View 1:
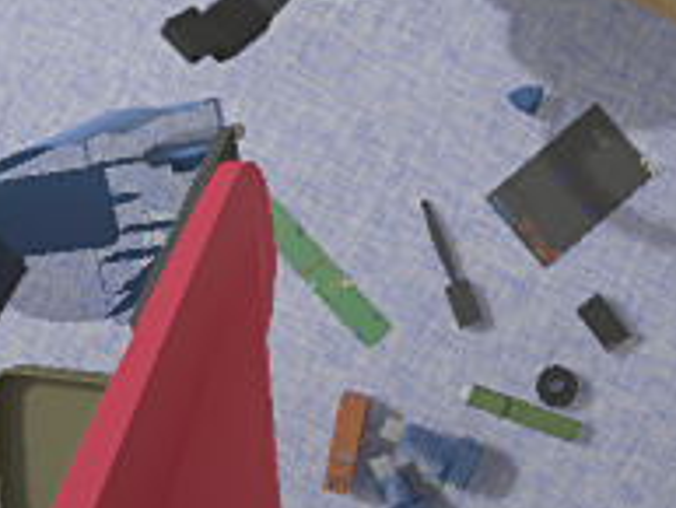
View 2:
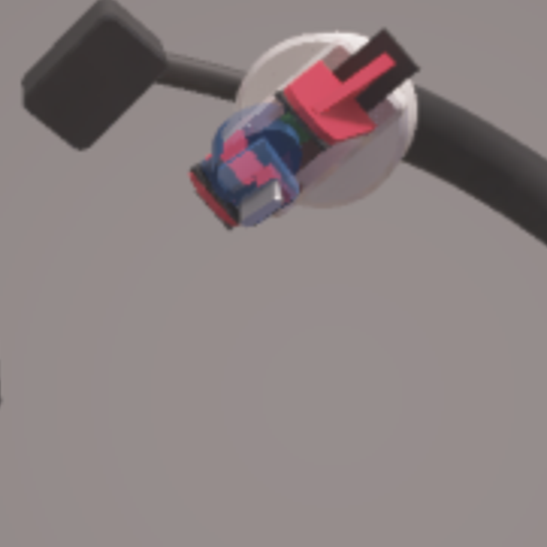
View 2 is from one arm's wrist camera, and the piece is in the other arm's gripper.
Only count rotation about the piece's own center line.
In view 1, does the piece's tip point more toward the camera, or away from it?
Away
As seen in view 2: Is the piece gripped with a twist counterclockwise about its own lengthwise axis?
No
